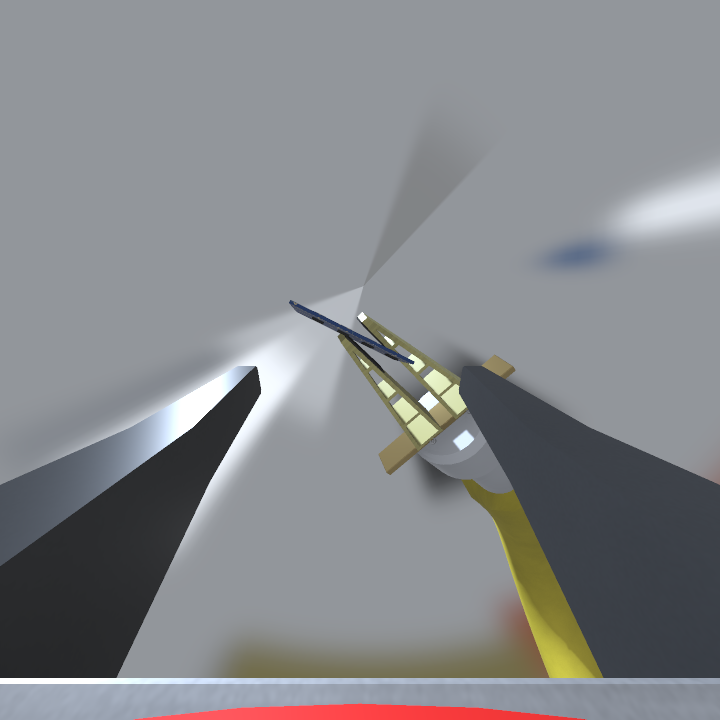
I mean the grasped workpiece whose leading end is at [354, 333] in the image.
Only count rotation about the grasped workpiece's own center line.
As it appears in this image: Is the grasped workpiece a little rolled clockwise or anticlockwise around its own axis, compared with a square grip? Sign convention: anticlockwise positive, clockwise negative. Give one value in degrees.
+20
